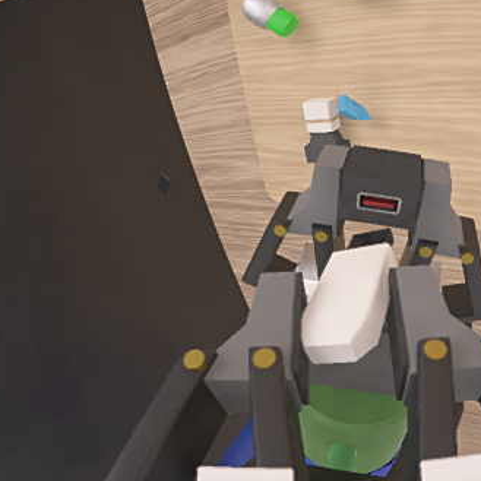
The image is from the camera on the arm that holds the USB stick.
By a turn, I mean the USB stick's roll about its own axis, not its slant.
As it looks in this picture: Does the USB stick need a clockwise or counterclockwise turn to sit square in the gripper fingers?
Clockwise
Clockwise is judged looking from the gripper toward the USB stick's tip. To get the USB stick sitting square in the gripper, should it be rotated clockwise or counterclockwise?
Clockwise
